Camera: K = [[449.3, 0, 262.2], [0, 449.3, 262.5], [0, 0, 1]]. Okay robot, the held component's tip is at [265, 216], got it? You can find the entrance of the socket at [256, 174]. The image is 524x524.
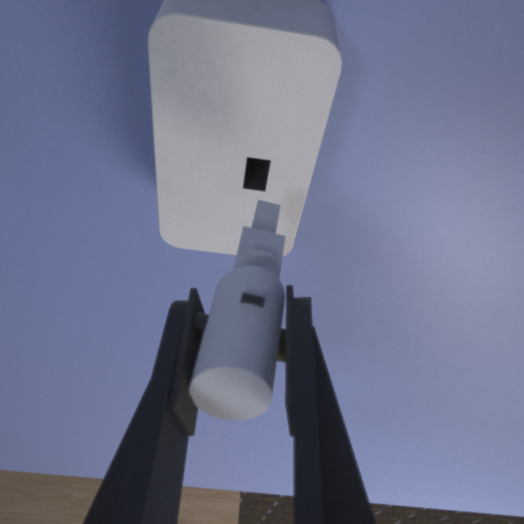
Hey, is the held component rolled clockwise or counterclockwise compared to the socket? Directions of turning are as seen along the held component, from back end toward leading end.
Clockwise

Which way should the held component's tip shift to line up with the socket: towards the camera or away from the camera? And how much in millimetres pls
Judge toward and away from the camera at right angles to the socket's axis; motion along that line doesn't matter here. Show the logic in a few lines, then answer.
Leading end at [265, 216], socket at [256, 174]
Gap along the axis ≈ 24.3 mm
Pushed straight in, it lands at [267, 170]
Its miss has a component of 4.8 px towards the camera
Scale that way ≈ 2.14 px/mm
Offset = 4.8 / 2.14 = 2.2 mm
Final answer: 2.2 mm away

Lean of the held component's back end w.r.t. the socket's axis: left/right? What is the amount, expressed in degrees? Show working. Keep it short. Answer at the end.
Leading end at [265, 216]
50 mm back along its center line: [240, 344]
If it were straight, that would be at [258, 347]
The difference has a component of 17.9 px left
At about 3.78 px/mm, that's 17.9 / 3.78 = 4.7 mm
Its back end leans asin(4.7 / 50) = 5° that way, so its leading end points right
Final answer: 5° left

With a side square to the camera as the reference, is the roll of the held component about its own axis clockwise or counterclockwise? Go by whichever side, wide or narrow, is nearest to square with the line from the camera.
Clockwise

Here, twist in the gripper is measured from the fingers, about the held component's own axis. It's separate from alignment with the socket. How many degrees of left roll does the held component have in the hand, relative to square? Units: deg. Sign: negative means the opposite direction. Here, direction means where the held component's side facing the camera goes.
-17
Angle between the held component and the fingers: 5°
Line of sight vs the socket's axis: 39°
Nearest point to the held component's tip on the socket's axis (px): [252, 220]
